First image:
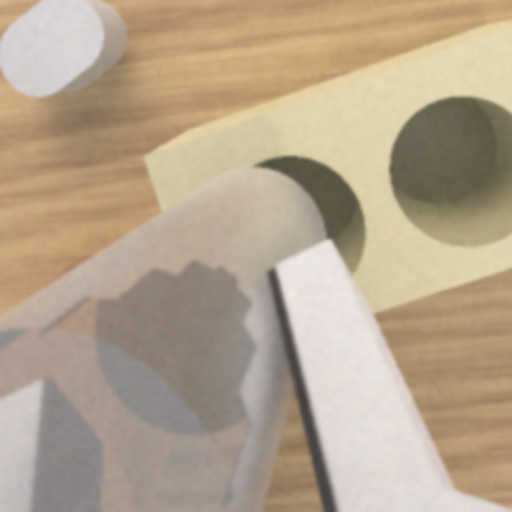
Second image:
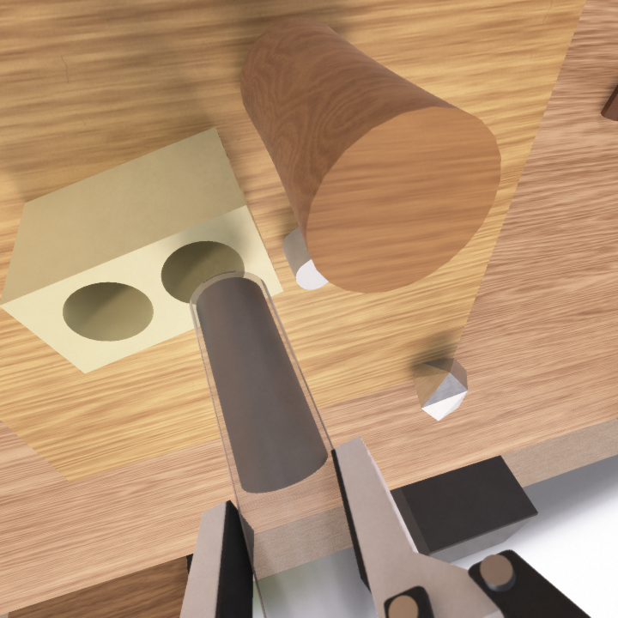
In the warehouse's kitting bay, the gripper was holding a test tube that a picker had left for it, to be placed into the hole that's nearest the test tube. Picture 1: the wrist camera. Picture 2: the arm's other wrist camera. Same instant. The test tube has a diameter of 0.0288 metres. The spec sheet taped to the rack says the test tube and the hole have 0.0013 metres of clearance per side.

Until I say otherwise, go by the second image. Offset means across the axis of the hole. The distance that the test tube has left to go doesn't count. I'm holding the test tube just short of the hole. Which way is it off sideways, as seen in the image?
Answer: Right.
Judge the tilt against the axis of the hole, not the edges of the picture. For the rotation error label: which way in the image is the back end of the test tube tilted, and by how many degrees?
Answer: Right, 2°
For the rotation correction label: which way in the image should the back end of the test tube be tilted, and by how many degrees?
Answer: Left, 2°
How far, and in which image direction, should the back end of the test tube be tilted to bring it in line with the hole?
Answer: 2° to the left
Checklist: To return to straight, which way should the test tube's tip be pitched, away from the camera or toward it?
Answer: The tip should be pitched 2° away from the camera.
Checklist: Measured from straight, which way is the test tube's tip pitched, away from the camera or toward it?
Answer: The tip is pitched 2° toward the camera.
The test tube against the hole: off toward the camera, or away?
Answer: away
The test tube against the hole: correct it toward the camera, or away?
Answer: toward the camera
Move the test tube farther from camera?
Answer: No
